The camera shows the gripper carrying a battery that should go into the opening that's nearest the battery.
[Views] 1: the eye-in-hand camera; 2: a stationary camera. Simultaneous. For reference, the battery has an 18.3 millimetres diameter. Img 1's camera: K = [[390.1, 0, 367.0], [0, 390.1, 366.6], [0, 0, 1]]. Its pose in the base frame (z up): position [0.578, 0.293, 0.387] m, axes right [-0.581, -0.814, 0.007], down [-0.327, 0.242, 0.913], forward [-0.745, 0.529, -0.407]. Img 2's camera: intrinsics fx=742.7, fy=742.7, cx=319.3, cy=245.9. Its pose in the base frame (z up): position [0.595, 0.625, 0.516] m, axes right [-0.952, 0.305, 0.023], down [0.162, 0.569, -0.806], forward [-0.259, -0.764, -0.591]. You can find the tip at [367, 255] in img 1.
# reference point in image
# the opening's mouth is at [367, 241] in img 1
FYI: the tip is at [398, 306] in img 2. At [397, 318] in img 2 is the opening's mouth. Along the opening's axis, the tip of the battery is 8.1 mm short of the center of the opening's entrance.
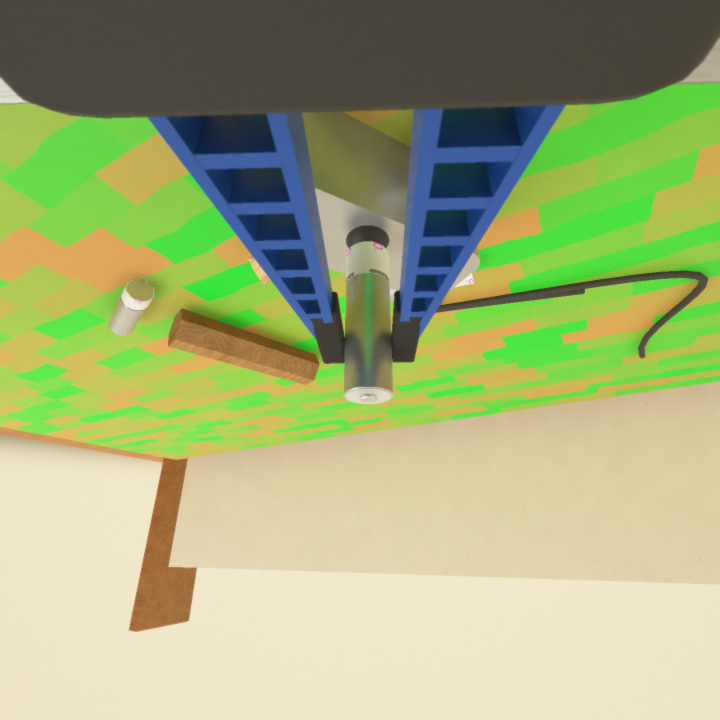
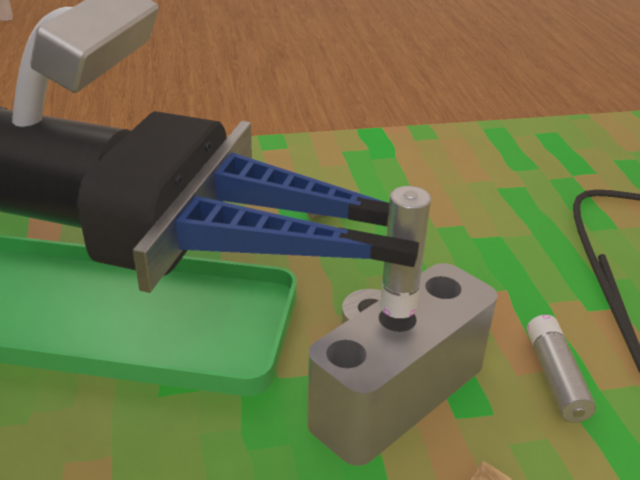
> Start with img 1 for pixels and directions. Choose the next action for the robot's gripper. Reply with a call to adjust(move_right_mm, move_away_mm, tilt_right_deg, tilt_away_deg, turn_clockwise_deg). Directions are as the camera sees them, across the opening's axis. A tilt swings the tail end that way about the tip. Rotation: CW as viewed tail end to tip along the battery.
adjust(0.1, 0.3, 0, 0, 0)
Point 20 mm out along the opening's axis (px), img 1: [367, 278]
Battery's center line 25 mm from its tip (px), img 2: [402, 266]
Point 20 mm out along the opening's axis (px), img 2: [401, 288]
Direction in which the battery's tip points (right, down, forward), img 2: [-0.02, 0.81, 0.59]
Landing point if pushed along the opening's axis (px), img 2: [396, 318]
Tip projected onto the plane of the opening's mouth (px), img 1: [367, 240]

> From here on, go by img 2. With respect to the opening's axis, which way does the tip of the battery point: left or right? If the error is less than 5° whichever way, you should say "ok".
ok
